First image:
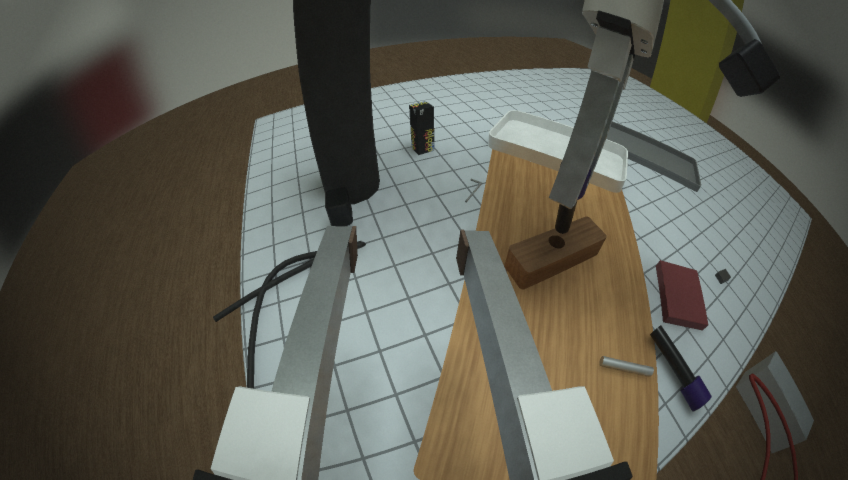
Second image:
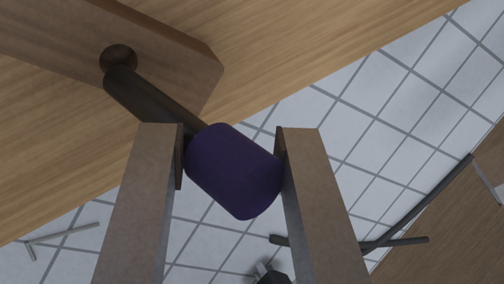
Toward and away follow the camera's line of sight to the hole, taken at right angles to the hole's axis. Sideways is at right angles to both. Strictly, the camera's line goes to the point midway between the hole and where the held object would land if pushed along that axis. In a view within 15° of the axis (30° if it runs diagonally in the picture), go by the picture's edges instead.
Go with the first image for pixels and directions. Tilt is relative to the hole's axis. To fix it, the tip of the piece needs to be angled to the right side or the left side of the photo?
It needs to be angled to the left side.
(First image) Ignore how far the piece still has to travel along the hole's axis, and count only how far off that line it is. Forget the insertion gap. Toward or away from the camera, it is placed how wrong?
Too far away from the camera
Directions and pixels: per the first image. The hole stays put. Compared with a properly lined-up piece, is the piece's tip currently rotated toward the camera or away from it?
The tip is rotated 20° away from the camera.
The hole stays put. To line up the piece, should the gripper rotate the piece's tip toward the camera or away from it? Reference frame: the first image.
Rotate the tip 20° toward the camera.
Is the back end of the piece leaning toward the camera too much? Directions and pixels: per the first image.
Yes
